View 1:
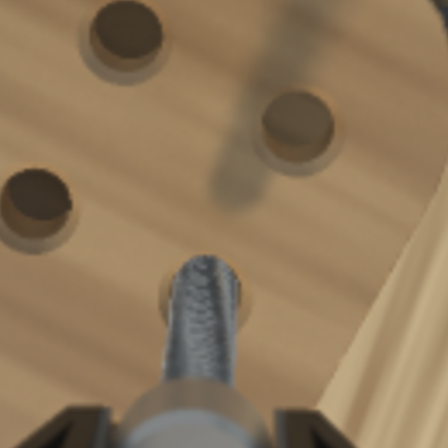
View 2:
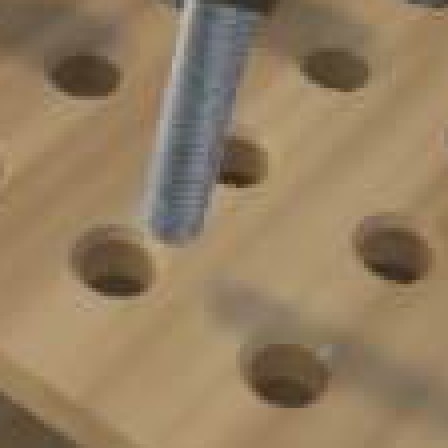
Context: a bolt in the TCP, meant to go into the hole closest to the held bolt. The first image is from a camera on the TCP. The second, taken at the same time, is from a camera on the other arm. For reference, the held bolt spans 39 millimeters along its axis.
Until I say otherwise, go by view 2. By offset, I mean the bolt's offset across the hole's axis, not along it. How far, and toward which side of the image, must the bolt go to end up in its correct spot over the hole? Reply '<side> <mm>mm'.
left 4.4mm
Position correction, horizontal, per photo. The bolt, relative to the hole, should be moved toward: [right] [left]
Left
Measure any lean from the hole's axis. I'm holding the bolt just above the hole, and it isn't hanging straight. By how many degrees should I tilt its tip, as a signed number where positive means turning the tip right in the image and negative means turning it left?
3.9°
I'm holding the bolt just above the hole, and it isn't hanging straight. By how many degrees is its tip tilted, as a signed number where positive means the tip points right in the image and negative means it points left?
-3.9°
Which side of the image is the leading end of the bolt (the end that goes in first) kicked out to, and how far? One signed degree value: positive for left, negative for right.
3.9°
